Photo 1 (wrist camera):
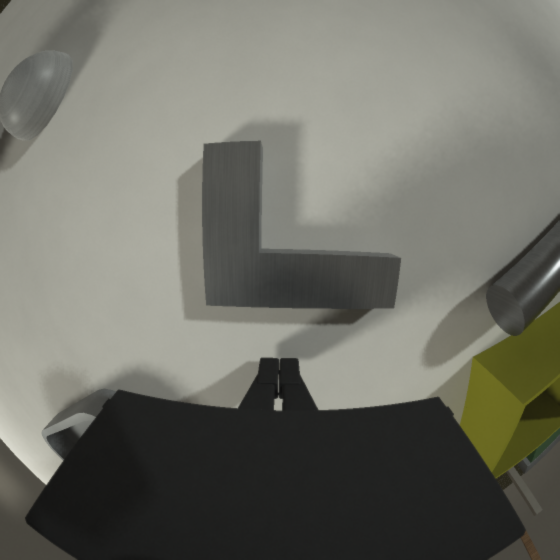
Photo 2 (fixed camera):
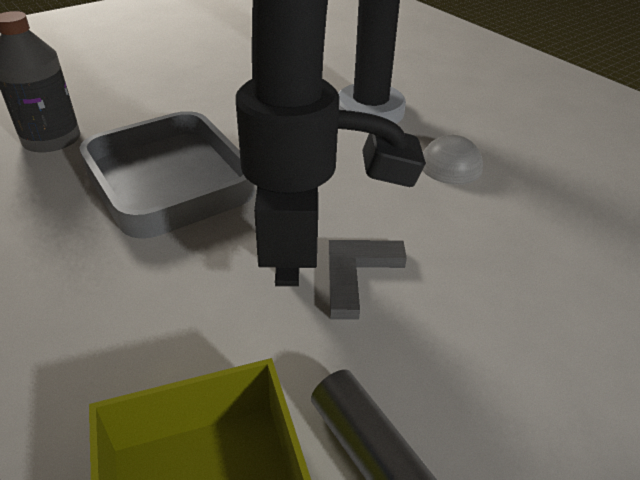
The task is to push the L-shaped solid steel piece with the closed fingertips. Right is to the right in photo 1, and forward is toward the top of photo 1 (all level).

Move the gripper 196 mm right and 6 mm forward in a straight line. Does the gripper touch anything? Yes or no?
Yes
